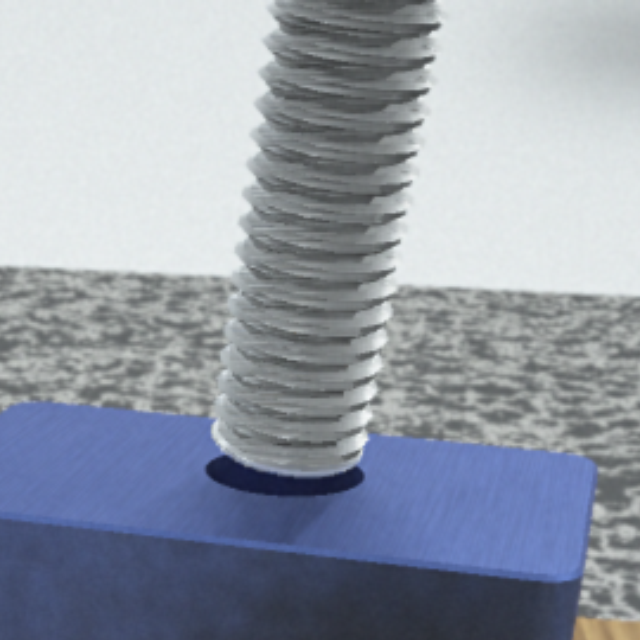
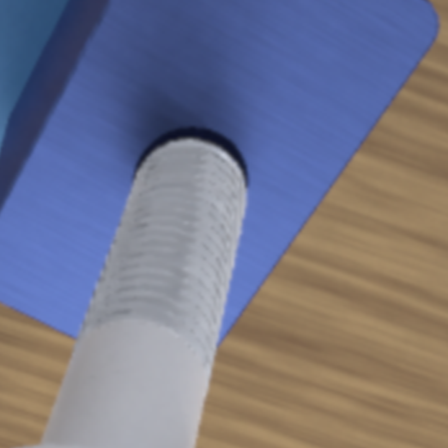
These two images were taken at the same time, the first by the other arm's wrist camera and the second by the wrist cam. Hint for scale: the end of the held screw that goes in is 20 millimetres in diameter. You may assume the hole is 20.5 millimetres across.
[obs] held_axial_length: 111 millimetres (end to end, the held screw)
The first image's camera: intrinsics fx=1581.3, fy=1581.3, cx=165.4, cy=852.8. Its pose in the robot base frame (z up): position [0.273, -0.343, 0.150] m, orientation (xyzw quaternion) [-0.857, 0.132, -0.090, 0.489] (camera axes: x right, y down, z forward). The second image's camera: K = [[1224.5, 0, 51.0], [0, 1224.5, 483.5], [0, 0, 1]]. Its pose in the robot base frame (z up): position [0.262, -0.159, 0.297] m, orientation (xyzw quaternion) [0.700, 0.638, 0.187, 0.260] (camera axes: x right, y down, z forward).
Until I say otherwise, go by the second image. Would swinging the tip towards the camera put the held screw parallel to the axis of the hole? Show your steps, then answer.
Tip at x=190, y=190
50 mm back along its center line: x=146, y=347
If it were straight, that would be at x=197, y=334
The difference has a component of 11.5 px away from the camera
At about 6.03 px/mm, that's 11.5 / 6.03 = 1.9 mm
Its rear end leans asin(1.9 / 50) = 2° that way, so its tip points towards the camera
Answer: No
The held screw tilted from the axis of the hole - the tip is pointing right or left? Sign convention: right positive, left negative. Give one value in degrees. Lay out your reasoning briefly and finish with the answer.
Tip at x=190, y=190
50 mm back along its center line: x=146, y=347
If it were straight, that would be at x=197, y=334
The difference has a component of 52.0 px left
At about 6.99 px/mm, that's 52.0 / 6.99 = 7.4 mm
Its rear end leans asin(7.4 / 50) = 9° that way, so its tip points right
Answer: 9
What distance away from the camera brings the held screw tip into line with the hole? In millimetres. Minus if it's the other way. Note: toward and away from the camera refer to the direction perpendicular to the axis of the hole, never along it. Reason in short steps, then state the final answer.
The second image: tip at x=190, y=190, hole at x=190, y=182
The first image: tip at x=286, y=446, hole at x=284, y=471
Let g be the gap along the axis, d the offset away from the second image's camera, and s the offset to the right in the second image
s ≈ 0.0 mm
In the second image it looks 1.4 mm out along the axis: 0.4 g + 0.92 d = 1.4
In the first image it looks 3.1 mm out along the axis: 0.96 g + 0.11 d + 0.26 s = 3.1
Solving: g = 3.2 mm, d = 0.1 mm
Answer: -0.1
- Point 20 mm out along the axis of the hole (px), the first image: x=295, y=309
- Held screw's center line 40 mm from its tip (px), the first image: x=342, y=108
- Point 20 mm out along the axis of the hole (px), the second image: x=192, y=232
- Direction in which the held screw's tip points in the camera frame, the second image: [0.21, -0.63, 0.74]
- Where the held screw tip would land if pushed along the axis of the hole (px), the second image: x=190, y=183
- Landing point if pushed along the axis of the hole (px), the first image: x=285, y=471
